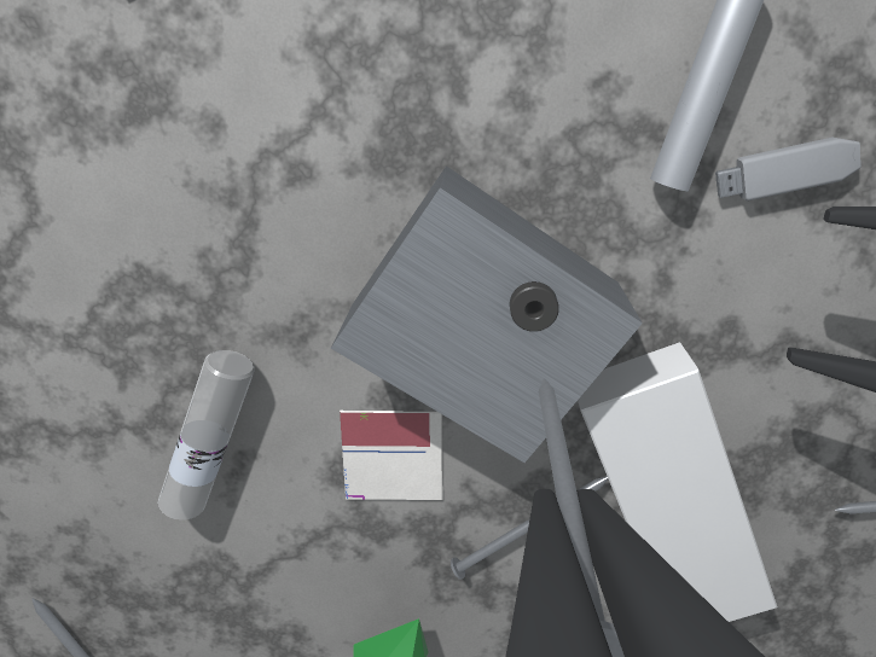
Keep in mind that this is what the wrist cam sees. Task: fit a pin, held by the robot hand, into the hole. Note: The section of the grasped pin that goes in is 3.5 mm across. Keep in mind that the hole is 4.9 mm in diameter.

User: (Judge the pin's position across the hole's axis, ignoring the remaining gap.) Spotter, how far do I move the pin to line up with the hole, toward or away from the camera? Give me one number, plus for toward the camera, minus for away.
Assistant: +6 mm

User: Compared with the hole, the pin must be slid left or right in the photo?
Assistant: Right
